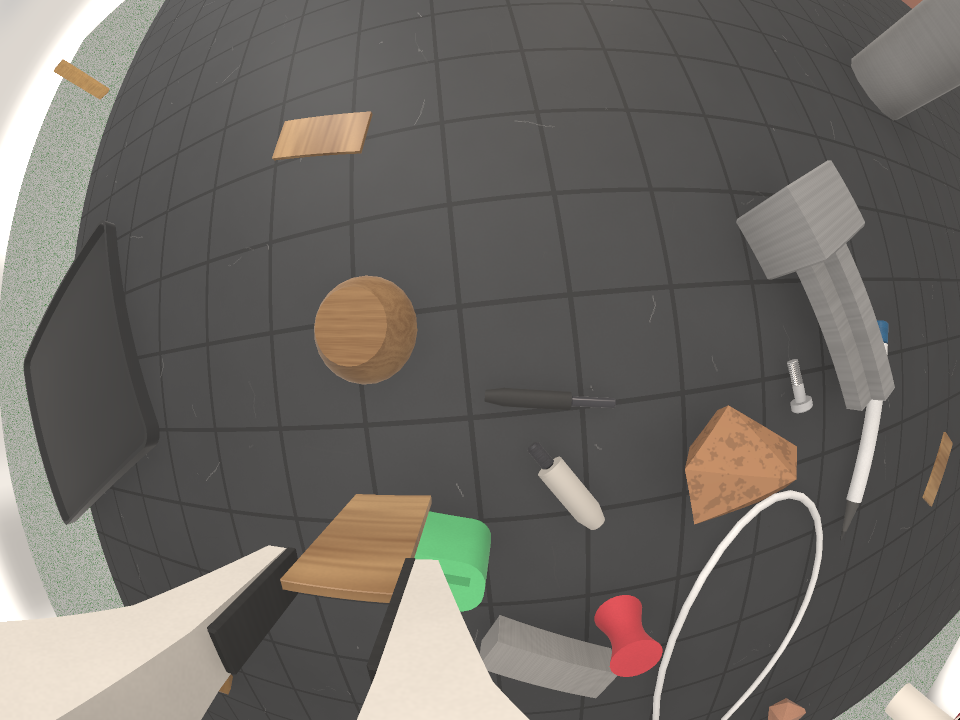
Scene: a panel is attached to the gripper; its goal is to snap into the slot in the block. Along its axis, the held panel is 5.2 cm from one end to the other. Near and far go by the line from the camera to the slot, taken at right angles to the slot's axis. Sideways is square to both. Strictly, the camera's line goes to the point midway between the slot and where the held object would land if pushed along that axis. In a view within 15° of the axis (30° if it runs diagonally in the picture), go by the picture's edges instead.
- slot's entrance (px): [432, 576]
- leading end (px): [393, 498]
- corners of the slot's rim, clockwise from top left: [396, 563], [470, 578], [469, 586], [396, 572]
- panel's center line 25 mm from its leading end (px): [372, 533]
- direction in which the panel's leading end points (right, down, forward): [0.01, 0.01, 1.00]
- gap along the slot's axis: 3.5 mm
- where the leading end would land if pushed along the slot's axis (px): [396, 494]

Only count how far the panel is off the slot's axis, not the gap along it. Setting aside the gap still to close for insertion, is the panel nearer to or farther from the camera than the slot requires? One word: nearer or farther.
nearer

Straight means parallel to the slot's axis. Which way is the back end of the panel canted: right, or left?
It's canted right.

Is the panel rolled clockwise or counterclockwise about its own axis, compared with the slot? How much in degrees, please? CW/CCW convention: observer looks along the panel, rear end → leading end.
9.4 deg counterclockwise

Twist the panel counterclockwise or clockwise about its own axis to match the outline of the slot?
clockwise
